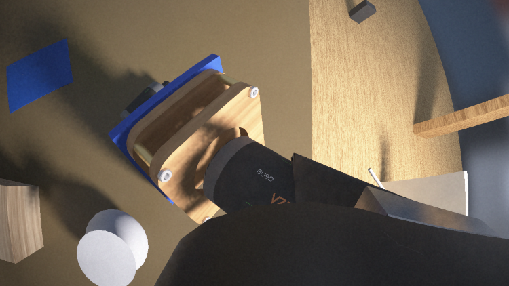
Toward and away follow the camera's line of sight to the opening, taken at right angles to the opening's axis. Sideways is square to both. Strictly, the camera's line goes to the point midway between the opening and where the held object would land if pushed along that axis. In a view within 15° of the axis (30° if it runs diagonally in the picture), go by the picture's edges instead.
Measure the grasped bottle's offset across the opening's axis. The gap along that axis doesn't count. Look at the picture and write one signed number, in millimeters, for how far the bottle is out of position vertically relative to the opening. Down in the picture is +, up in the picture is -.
+1 mm

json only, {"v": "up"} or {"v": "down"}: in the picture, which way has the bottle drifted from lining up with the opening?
{"v": "down"}

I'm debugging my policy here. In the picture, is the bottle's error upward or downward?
Downward
